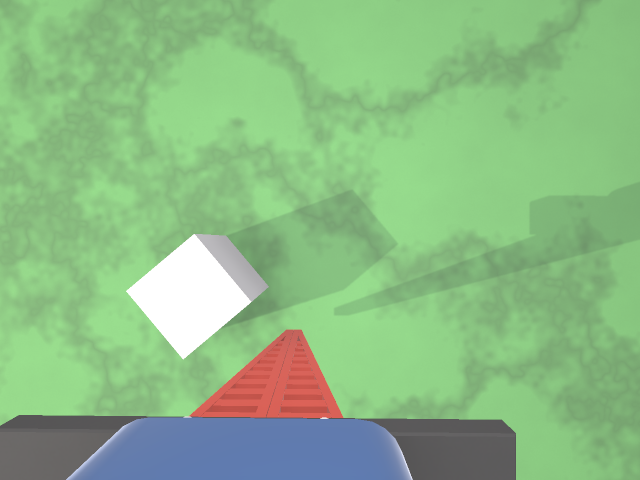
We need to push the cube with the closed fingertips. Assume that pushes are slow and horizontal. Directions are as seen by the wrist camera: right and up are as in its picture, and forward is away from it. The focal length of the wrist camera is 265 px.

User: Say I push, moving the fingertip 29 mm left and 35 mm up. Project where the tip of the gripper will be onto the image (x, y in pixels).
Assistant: [246, 276]

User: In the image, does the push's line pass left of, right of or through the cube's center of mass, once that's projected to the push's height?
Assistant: Right of it

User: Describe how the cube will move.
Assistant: It slides, and turns counterclockwise by about 30° (seen from above).
